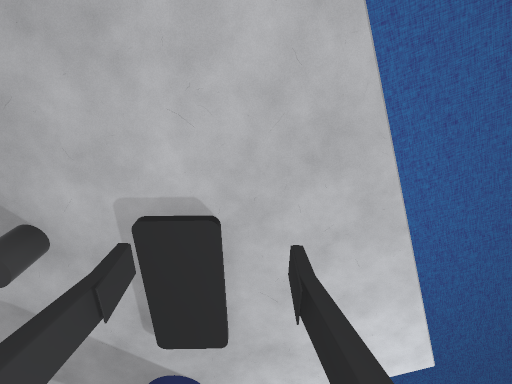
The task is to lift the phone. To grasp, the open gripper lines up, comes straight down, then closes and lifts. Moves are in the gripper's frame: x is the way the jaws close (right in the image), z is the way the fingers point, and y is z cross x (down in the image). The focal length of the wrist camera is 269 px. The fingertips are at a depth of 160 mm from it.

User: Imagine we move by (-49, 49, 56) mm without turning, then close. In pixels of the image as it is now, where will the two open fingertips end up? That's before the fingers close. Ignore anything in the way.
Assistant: (111, 264) and (220, 265)

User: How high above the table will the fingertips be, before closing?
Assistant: 21 mm

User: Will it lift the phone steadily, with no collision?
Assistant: No

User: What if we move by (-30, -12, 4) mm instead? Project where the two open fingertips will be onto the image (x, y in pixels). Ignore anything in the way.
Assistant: (80, 237) and (238, 239)
